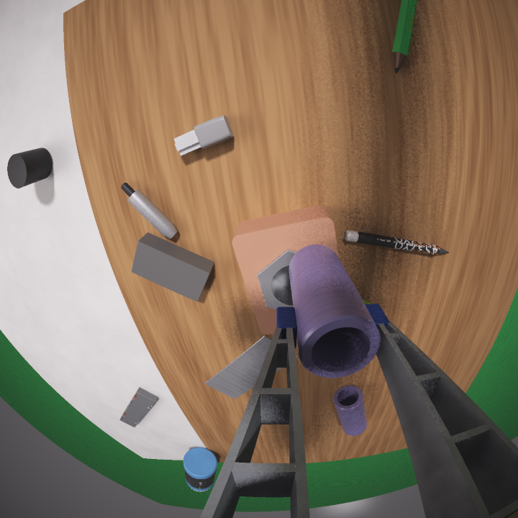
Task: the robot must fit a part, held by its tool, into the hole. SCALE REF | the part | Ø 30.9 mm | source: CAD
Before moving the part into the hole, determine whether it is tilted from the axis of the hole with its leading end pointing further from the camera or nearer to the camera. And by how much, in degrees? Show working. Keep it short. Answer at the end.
If it were straight, the part would be seen about 30° from end-on
It's seen about 26° from end-on
Its back end leans 30 - 26 = 4° nearer to the camera, so its leading end points further from the camera
=> further, 4°
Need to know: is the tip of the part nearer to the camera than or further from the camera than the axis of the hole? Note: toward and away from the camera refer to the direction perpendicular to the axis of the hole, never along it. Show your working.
Leading end at (314, 269), hole at (295, 286)
Gap along the axis ≈ 5.5 mm
Pushed straight in, it lands at (313, 264)
Its miss has a component of 17.8 px nearer to the camera
Scale that way ≈ 1.39 px/mm
Offset = 17.8 / 1.39 = 12.8 mm
=> nearer
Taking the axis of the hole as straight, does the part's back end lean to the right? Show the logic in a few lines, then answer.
Leading end at (314, 269)
50 mm back along its center line: (331, 318)
If it were straight, that would be at (327, 325)
The difference has a component of 3.9 px to the right
At about 2.31 px/mm, that's 3.9 / 2.31 = 1.7 mm
Its back end leans asin(1.7 / 50) = 2° that way, so its leading end points to the left
=> yes
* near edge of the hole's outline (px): (291, 264)
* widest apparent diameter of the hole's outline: 49 px
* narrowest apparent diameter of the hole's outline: 41 px
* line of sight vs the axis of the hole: 33°
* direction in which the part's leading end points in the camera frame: [0.04, -0.38, 0.92]
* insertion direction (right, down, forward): [0.06, -0.46, 0.89]
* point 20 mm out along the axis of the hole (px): (297, 305)
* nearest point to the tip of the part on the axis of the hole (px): (296, 290)
